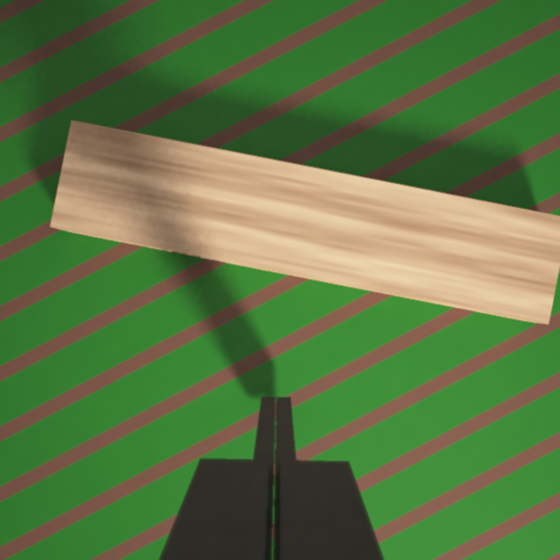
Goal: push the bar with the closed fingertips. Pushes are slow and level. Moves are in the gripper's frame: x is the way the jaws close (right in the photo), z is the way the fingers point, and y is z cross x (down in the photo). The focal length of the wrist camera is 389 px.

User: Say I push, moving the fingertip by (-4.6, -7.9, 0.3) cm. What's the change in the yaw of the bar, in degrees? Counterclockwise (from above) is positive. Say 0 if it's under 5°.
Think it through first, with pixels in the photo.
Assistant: The push goes from (275, 410) to (149, 180).
In the photo, it goes mostly up.
The center of mass is at (308, 225).
The push's line passes left of the center of mass.
Pushing up, left of the center of mass, turns it clockwise.
Answer: -17

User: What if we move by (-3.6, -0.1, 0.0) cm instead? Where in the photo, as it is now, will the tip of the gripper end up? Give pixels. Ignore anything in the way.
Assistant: (171, 405)

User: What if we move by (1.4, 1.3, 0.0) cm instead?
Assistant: (315, 447)

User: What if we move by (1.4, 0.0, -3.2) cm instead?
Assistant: (327, 456)

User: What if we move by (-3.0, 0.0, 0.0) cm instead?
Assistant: (190, 408)
